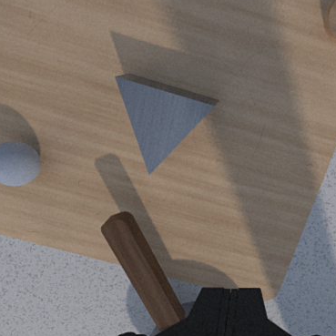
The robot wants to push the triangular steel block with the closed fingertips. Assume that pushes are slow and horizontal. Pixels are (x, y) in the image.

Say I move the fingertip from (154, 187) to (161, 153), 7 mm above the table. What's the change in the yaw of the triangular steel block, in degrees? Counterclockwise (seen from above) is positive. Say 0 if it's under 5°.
0
